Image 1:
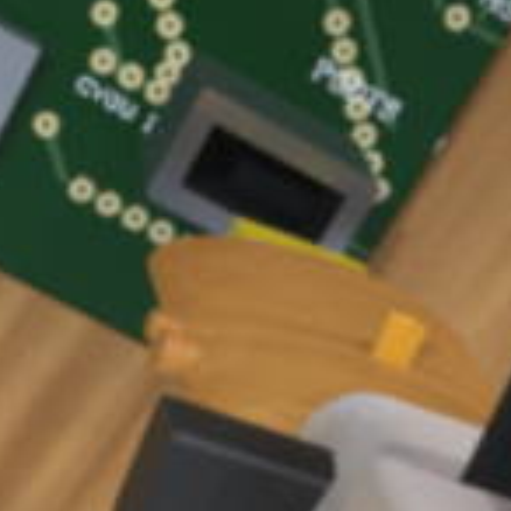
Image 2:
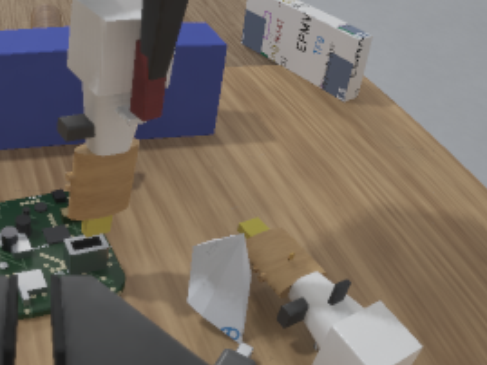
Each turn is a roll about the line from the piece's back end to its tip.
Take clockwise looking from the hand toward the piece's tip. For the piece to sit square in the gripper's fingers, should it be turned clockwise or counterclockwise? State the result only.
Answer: Counterclockwise
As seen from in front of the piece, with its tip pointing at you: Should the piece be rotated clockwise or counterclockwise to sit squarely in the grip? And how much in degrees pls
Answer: Clockwise, 5 degrees
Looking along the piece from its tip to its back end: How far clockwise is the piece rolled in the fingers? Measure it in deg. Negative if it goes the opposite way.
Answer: -5
